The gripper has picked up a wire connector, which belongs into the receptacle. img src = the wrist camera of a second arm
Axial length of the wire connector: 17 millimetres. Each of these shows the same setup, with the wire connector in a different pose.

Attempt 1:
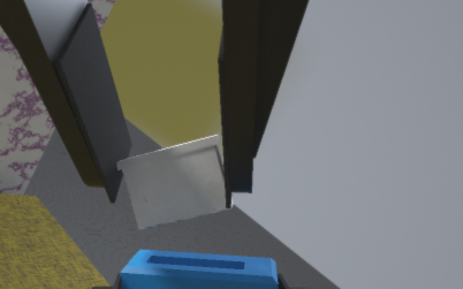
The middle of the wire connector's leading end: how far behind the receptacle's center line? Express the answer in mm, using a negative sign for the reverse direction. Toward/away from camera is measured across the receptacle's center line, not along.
0.9
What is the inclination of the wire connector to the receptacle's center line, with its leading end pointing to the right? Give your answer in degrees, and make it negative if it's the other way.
15.4
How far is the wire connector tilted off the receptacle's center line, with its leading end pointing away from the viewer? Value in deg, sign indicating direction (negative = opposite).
-2.5
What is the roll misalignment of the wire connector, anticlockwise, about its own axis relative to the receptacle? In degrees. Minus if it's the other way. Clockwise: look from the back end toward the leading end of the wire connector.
0.0
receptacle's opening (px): (195, 262)

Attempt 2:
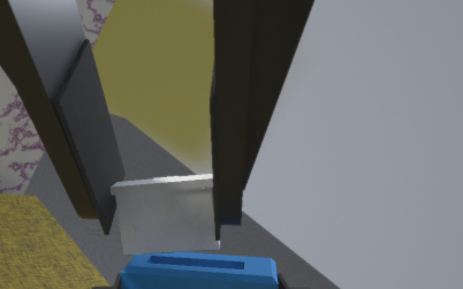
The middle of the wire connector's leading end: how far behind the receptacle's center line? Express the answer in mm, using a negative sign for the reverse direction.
0.7
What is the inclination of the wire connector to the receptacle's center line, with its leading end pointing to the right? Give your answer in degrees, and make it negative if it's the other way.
6.8
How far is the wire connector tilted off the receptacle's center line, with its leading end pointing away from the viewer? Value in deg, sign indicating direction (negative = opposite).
2.1
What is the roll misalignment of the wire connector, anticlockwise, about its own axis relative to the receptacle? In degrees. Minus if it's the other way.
2.2
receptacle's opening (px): (195, 262)

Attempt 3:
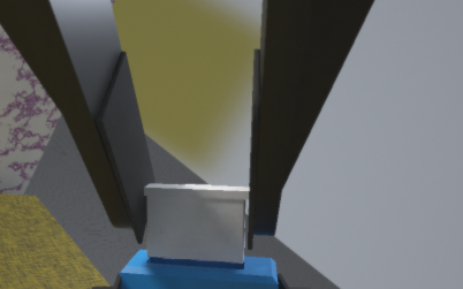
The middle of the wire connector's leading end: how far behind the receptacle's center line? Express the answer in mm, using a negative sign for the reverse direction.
0.1
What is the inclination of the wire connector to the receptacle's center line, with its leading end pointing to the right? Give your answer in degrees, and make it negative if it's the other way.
0.0
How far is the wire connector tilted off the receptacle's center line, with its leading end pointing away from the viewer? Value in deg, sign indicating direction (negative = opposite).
-0.1
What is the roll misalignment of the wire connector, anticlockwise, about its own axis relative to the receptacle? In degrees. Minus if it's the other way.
0.0
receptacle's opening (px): (195, 262)

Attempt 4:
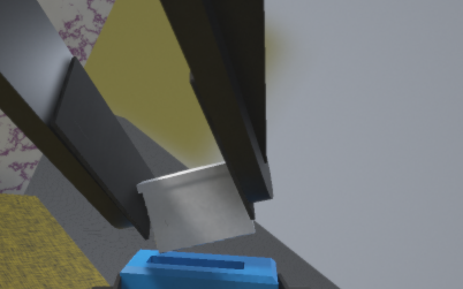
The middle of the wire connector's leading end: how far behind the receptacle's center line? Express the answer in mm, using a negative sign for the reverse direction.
-1.0
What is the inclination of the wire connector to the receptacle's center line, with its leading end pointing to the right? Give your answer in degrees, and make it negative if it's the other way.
15.0
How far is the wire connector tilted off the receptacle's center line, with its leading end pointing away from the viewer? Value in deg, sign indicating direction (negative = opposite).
-1.9
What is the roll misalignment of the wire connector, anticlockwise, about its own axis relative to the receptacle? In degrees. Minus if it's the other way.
3.9
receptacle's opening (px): (195, 262)
